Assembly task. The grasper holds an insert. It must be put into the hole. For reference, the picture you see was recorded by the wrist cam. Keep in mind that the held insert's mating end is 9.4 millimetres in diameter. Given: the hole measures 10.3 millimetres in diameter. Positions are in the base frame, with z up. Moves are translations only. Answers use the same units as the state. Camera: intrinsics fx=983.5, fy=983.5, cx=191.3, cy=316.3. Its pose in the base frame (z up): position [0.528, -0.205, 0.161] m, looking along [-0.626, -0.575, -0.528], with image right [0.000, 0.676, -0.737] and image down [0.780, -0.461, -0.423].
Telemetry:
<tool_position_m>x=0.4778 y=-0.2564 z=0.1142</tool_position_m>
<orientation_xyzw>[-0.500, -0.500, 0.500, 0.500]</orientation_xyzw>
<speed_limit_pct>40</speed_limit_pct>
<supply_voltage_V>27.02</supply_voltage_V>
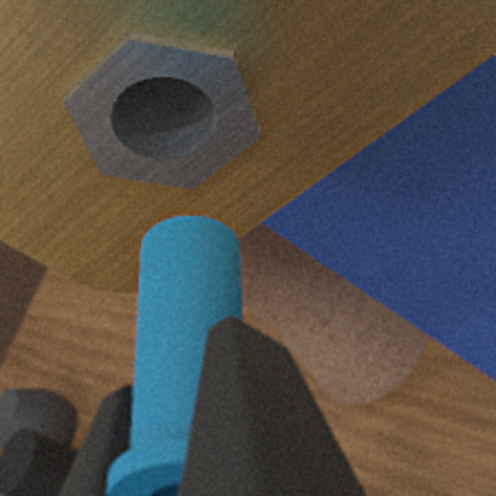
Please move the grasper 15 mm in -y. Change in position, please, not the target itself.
x=0.0000 y=-0.0150 z=0.0000
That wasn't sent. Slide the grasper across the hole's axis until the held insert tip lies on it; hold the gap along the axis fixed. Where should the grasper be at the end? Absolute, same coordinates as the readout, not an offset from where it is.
x=0.4778 y=-0.2539 z=0.1200
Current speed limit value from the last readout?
40%
